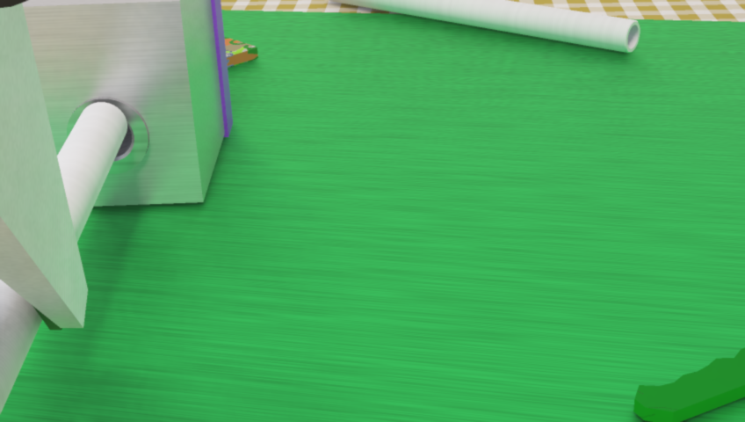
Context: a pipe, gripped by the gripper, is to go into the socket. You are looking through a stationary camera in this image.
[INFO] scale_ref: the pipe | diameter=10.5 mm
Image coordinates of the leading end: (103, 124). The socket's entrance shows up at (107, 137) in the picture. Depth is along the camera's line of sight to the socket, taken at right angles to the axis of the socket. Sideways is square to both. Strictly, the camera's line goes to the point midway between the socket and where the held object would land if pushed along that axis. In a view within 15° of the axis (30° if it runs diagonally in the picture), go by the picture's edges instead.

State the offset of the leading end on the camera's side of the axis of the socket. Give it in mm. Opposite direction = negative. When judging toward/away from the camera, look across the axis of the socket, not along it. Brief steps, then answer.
Leading end at (103, 124), socket at (107, 137)
Gap along the axis ≈ 1.6 mm
Pushed straight in, it lands at (105, 121)
Its miss has a component of 12.0 px towards the camera
Scale that way ≈ 4.03 px/mm
Offset = 12.0 / 4.03 = 3.0 mm
=> 3.0
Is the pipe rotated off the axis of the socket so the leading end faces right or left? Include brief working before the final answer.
Leading end at (103, 124)
50 mm back along its center line: (51, 226)
If it were straight, that would be at (42, 224)
The difference has a component of 8.6 px right
At about 5.74 px/mm, that's 8.6 / 5.74 = 1.5 mm
Its back end leans asin(1.5 / 50) = 2° that way, so its leading end points left
=> left
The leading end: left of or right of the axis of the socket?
left
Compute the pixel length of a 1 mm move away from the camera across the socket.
4.0
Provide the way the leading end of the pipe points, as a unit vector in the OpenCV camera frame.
[-0.04, -0.44, 0.90]
